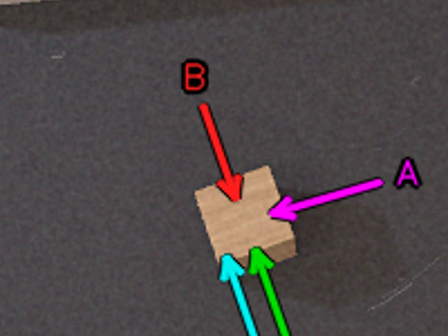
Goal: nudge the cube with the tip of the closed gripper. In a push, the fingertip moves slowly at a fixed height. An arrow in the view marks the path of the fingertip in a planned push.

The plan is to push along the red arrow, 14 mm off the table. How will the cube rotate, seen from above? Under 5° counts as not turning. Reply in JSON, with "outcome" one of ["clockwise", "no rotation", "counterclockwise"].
{"outcome": "no rotation"}
